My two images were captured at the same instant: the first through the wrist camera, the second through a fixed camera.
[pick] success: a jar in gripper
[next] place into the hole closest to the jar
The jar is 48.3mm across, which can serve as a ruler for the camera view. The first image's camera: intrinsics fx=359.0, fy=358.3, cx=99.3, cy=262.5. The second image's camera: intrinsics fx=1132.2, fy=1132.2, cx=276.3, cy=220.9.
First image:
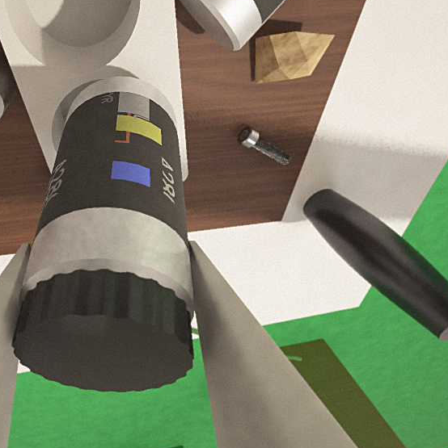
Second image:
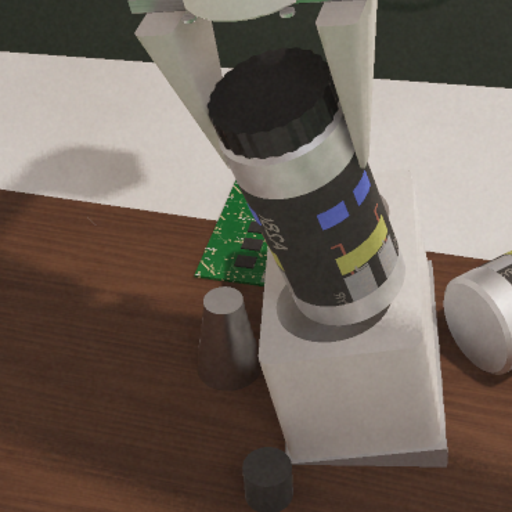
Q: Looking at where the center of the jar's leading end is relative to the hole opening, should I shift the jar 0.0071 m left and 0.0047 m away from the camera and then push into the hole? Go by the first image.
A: No. Swing the jar's tail end 4.8 degrees right and 6.7 degrees toward the camera, pivoting on its leading end. Then make that move, and slide it straight in.
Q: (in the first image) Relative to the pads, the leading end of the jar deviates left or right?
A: Right
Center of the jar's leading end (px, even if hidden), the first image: (120, 130)
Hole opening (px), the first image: (105, 136)
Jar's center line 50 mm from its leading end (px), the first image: (114, 207)
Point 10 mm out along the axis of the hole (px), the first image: (105, 146)
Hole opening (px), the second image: (333, 299)
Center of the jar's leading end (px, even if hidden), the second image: (350, 282)
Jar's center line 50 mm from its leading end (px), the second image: (315, 200)
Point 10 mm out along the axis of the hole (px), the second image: (329, 282)
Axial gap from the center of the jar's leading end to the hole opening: 0.0053 m
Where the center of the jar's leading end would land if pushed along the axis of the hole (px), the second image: (352, 291)
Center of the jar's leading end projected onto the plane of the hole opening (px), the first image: (120, 125)
